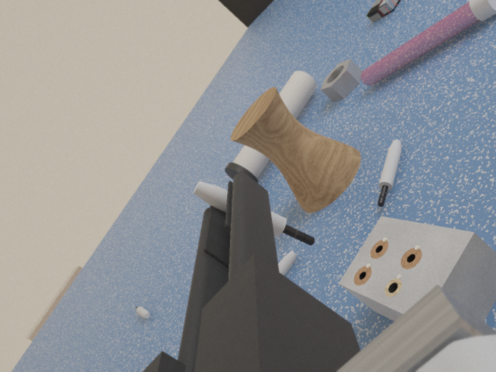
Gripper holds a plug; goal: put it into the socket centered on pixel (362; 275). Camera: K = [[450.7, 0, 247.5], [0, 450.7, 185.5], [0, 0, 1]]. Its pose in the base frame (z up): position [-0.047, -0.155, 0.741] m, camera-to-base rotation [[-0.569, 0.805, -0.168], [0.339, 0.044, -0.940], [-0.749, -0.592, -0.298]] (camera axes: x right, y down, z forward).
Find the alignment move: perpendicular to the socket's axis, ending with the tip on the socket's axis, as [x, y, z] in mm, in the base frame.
[-2.7, -5.3, 0.0]
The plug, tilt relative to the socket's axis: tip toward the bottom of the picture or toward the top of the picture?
up
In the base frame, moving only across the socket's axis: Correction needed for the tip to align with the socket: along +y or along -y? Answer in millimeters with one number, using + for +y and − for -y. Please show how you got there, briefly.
Move toward the bottom of the picture ≈ -1.7 mm, along [0.98, -0.17, 0.00]
Move to the far side ≈ 5.6 mm, along [-0.17, -0.98, 0.00]
y: -1.7 × -0.17 + 5.6 × -0.98 = -5.2 mm
So: -5.2
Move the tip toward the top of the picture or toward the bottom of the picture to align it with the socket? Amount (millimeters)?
1.7 mm up
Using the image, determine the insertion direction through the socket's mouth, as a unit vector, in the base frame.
[0.00, 0.00, -1.00]
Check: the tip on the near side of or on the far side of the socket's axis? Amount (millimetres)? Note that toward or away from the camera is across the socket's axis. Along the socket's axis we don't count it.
5.6 mm to the near side
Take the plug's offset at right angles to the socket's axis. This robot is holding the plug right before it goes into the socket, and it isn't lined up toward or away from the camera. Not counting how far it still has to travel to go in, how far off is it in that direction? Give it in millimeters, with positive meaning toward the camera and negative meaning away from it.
+5.6 mm
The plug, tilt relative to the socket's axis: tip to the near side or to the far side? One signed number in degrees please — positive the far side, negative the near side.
-5
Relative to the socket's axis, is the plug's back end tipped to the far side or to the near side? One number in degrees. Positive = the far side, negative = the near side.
+5
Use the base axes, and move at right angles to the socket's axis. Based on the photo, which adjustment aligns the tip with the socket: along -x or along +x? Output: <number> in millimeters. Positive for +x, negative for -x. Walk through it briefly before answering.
Move toward the bottom of the picture ≈ -1.7 mm, along [0.98, -0.17, 0.00]
Move to the far side ≈ 5.6 mm, along [-0.17, -0.98, 0.00]
x: -1.7 × 0.98 + 5.6 × -0.17 = -2.6 mm
So: -2.6
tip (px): (313, 242)
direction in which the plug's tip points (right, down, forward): [0.88, 0.42, 0.20]
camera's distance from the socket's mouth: 19.7 cm
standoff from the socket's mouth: 30.6 mm
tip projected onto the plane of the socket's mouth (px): (366, 284)
